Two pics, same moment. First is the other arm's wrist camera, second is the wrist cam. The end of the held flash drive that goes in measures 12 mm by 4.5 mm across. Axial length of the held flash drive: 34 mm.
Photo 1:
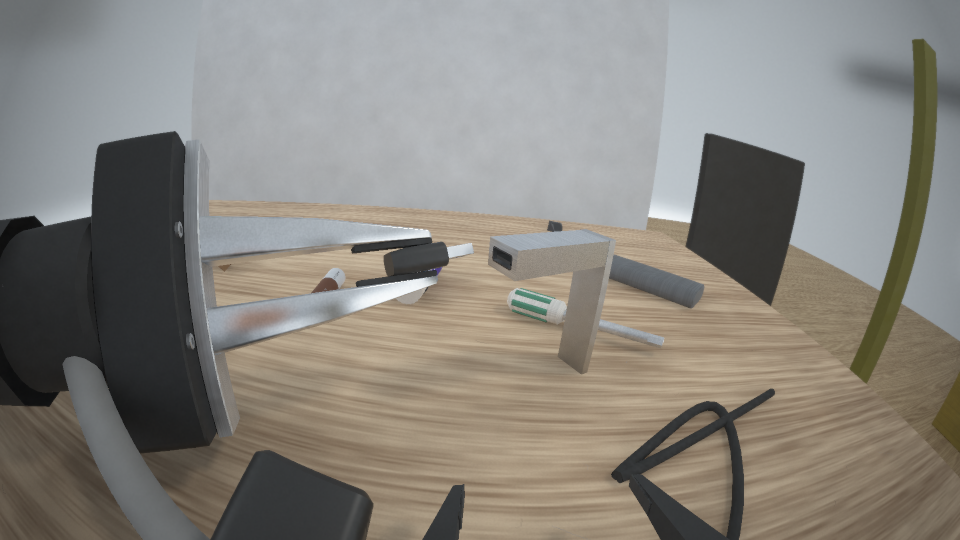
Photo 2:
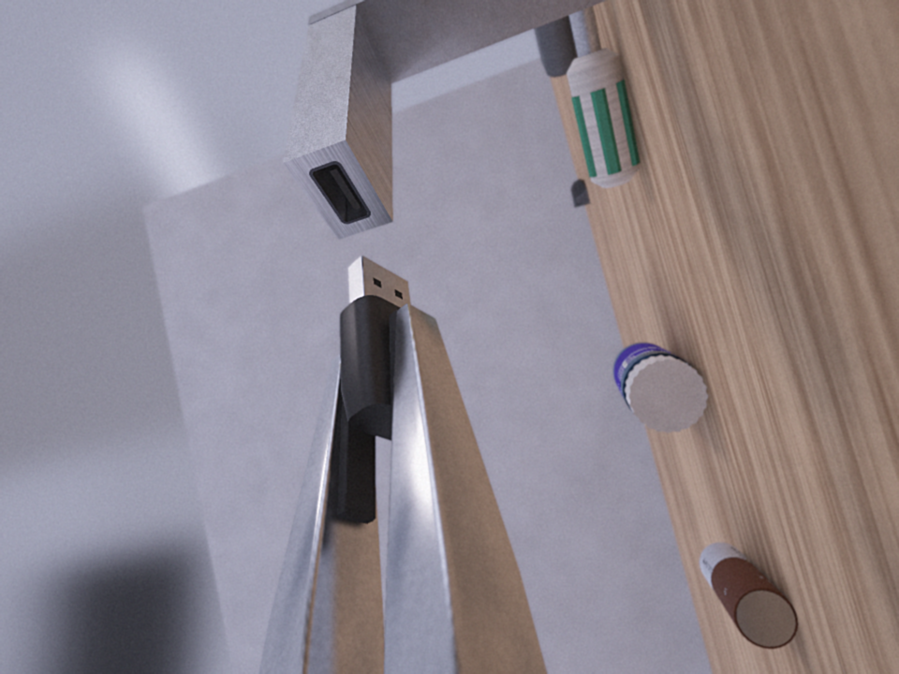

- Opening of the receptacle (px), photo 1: [501, 258]
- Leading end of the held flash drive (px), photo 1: [466, 250]
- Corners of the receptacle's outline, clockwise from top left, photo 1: [494, 247], [511, 256], [510, 269], [492, 259]
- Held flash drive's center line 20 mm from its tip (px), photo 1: [422, 258]
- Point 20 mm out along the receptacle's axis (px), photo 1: [456, 263]
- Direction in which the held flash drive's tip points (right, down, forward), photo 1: [0.85, -0.18, 0.49]
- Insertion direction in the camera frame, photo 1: [0.85, -0.10, 0.52]
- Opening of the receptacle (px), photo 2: [341, 194]
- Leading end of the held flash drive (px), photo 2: [378, 274]
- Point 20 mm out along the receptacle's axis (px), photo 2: [335, 272]
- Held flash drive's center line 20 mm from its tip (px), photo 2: [385, 354]
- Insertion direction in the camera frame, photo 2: [-0.07, -0.80, 0.60]
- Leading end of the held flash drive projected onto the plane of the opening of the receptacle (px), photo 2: [379, 247]
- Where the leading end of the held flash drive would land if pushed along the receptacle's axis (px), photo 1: [482, 248]
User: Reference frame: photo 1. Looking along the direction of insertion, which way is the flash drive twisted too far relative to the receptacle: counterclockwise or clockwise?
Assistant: counterclockwise
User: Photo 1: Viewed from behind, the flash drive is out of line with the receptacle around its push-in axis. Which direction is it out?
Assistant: Counterclockwise
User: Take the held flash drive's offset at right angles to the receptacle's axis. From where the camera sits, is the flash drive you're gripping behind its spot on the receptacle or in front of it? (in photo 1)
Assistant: Behind
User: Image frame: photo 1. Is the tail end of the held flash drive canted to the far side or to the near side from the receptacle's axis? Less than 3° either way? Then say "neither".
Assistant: neither
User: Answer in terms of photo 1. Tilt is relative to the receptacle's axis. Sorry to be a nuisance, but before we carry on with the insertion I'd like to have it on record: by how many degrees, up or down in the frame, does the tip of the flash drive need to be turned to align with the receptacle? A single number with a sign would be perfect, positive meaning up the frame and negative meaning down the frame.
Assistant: -4°
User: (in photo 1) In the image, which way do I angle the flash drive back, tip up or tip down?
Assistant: Tip down
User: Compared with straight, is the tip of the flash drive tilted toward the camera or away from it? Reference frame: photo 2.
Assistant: The tip is tilted 2° away from the camera.
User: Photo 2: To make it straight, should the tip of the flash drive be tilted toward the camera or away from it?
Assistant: The tip should be tilted 2° toward the camera.
